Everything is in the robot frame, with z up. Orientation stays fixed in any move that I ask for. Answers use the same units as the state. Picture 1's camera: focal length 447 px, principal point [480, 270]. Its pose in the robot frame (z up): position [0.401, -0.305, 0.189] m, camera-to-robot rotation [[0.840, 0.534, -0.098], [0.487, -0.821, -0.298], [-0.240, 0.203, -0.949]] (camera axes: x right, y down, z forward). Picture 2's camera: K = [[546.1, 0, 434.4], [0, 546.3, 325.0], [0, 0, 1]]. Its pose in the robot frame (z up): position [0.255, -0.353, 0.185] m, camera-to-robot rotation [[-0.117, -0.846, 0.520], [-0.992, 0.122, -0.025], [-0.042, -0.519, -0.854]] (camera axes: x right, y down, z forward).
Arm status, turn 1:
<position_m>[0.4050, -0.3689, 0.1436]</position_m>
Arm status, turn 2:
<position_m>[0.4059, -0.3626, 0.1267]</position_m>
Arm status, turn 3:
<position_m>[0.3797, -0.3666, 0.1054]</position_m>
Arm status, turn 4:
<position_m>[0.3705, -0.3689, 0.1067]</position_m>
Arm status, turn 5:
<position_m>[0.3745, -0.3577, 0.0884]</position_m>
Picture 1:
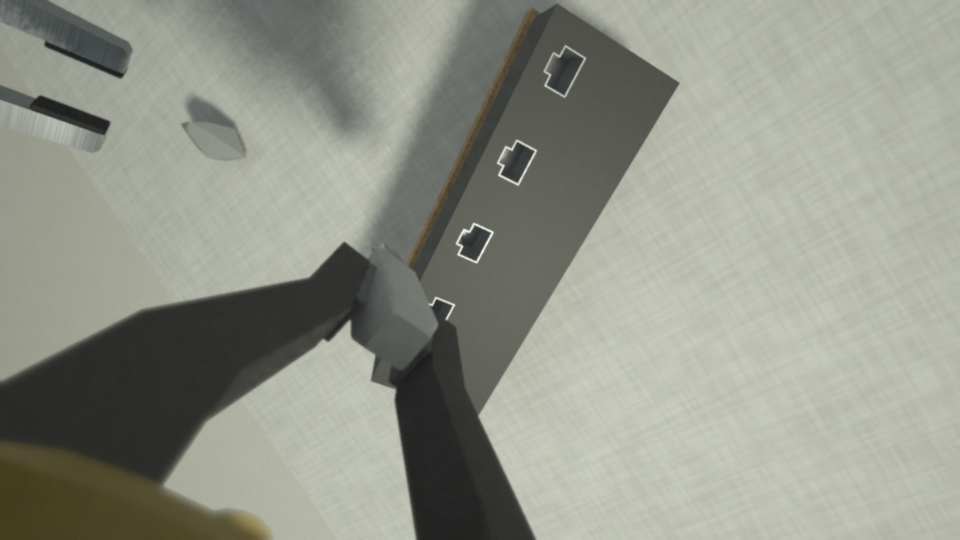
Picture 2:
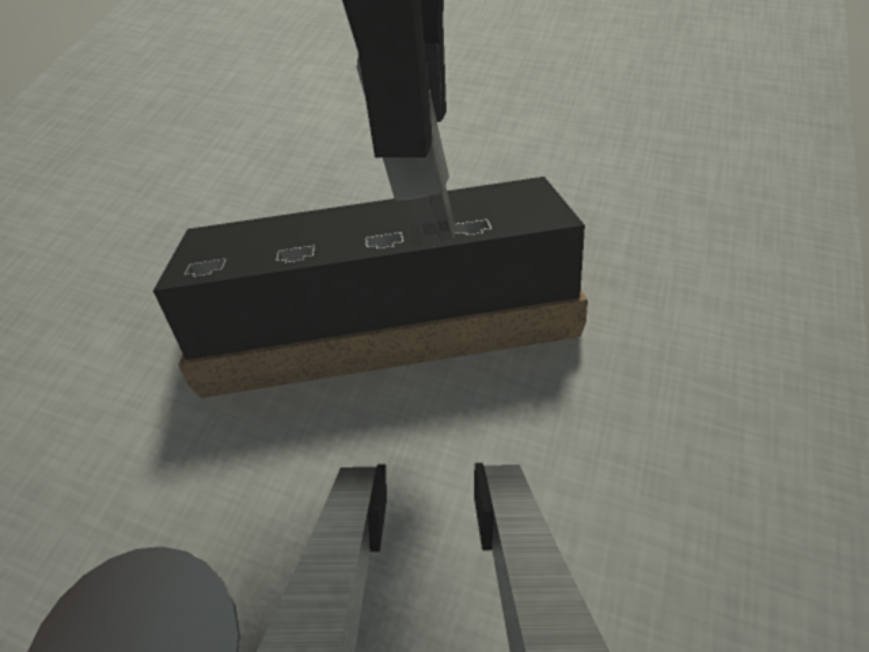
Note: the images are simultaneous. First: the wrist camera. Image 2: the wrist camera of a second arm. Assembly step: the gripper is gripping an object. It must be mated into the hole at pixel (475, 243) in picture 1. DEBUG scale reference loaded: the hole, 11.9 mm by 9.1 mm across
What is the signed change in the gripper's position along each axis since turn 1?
[-0.0305, 0.0112, -0.0552]
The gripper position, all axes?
[0.3745, -0.3577, 0.0884]
